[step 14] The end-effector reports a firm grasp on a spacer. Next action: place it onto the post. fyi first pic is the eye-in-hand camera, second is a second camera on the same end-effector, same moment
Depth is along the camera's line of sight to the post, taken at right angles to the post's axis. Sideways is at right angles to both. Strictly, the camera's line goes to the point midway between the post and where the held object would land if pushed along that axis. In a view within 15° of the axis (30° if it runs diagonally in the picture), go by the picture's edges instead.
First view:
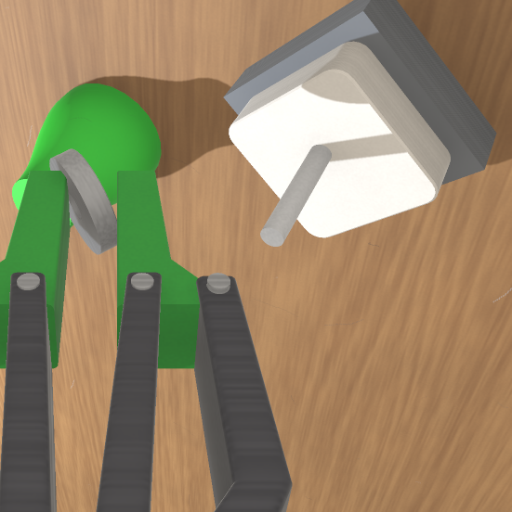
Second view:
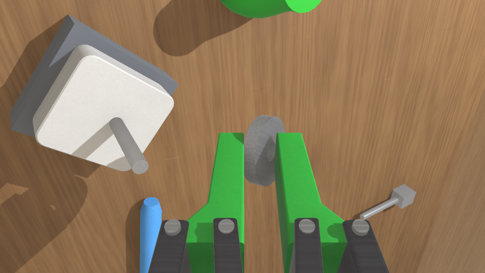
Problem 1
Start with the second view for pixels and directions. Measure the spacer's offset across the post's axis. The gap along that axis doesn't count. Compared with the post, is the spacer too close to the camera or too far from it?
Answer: Too far

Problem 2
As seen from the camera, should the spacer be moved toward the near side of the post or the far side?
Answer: near

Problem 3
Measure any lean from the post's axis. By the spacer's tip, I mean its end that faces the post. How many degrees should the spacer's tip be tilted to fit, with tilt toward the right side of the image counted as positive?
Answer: 31.2°

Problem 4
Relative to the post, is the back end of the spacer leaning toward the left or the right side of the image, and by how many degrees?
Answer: Toward the right side, 31.2 degrees

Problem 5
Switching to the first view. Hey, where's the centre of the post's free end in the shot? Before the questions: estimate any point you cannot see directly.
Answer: (271,237)

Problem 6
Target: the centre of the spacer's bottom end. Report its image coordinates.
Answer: (94,196)

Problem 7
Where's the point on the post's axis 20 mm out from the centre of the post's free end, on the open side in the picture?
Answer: (239,293)

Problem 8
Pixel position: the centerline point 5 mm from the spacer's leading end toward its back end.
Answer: (77,205)

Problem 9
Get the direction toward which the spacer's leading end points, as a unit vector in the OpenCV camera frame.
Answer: [0.87, -0.44, 0.23]

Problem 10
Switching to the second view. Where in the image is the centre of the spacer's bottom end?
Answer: (258,149)

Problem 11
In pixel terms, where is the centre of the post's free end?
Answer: (140,167)

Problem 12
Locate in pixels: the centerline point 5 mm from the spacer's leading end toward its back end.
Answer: (269,151)

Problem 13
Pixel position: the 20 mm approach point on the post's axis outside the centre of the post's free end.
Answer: (158,199)

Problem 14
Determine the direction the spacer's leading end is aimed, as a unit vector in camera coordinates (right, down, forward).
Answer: [-0.87, -0.14, 0.48]

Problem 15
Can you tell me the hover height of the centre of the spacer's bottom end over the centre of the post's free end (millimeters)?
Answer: 10.5 mm

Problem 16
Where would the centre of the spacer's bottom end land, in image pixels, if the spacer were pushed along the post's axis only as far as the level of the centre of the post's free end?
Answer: (245,136)

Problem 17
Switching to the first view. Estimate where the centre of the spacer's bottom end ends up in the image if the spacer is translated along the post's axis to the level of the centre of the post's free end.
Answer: (114,173)

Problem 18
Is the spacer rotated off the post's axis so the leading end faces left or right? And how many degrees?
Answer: right, 24.9°
